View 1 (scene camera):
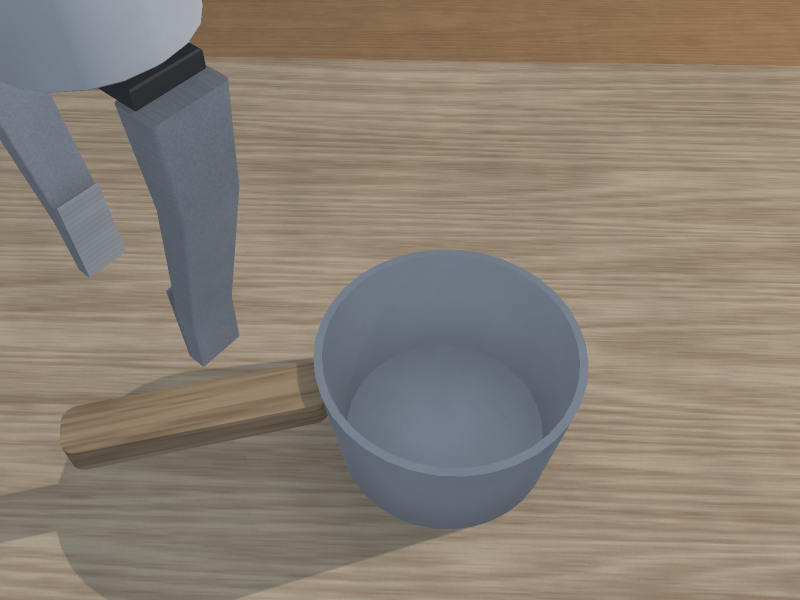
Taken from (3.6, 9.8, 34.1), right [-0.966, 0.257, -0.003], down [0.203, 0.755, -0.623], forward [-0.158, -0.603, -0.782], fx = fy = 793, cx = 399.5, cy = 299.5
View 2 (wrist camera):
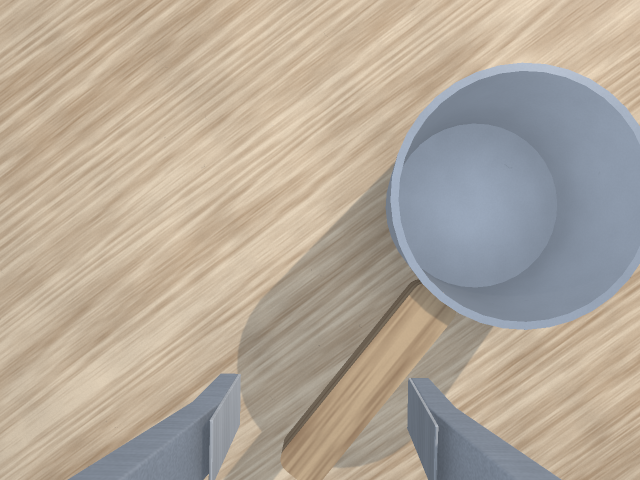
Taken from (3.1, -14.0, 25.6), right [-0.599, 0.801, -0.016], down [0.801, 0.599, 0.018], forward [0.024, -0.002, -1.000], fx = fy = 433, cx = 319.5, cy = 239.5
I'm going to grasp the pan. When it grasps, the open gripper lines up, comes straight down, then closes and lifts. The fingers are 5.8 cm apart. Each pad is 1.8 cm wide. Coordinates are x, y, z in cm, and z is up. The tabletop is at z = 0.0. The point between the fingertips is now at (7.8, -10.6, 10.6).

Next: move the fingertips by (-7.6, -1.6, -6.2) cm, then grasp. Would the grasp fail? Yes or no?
No

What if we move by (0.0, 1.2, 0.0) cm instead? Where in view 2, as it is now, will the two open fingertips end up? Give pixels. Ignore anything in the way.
(269, 420) and (436, 424)

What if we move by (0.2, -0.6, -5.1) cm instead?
(248, 351) and (373, 354)
